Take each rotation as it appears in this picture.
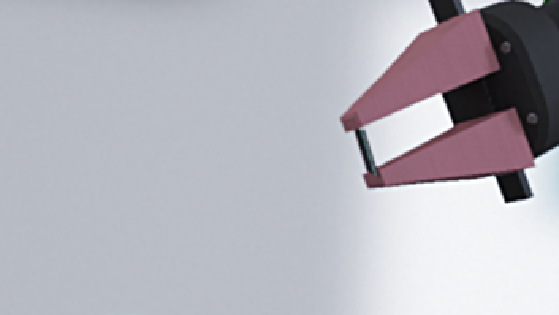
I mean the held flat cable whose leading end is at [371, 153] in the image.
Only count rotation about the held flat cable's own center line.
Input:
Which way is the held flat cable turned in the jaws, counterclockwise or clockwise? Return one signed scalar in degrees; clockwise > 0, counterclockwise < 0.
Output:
4
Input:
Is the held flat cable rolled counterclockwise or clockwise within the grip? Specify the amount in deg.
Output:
clockwise, 4 degrees
